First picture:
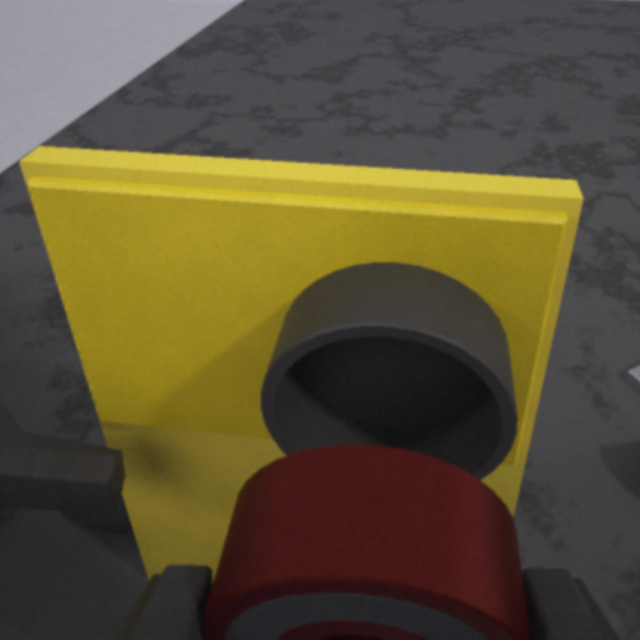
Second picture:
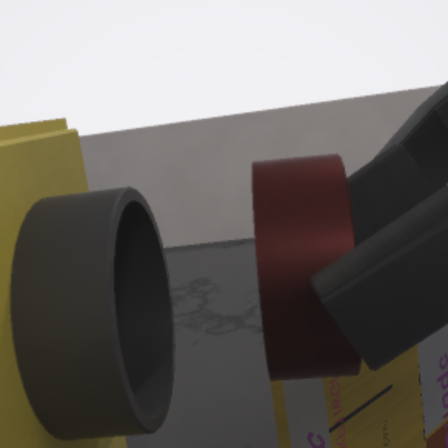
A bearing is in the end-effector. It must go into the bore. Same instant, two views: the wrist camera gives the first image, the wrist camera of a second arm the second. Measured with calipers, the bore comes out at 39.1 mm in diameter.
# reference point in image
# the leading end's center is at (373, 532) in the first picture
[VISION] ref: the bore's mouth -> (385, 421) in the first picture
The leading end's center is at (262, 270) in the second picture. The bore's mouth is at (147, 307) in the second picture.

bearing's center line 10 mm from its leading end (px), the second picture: (319, 265)
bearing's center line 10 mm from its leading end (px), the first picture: (366, 616)

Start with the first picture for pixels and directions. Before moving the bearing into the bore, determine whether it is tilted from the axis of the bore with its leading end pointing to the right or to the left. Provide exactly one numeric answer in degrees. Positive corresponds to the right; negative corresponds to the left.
-2

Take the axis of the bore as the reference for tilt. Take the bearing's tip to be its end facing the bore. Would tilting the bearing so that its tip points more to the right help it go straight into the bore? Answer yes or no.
yes
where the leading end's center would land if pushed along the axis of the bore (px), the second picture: (143, 283)

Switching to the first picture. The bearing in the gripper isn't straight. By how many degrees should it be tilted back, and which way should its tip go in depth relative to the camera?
2°, tip away from the camera

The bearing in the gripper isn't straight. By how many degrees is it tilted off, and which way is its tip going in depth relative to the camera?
2°, tip toward the camera
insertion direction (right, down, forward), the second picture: [-0.98, 0.12, 0.14]

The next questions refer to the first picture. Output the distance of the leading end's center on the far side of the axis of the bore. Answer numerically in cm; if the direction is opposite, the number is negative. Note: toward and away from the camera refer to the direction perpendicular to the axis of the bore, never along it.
-0.45

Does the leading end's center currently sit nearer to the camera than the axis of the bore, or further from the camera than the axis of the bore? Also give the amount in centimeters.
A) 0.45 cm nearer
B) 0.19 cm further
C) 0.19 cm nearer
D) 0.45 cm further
A
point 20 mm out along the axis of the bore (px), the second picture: (256, 295)
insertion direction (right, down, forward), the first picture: [0.11, -0.49, 0.87]
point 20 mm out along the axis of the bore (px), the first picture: (373, 540)
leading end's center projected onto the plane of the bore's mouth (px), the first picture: (386, 403)
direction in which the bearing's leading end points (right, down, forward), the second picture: [-0.99, 0.08, 0.10]
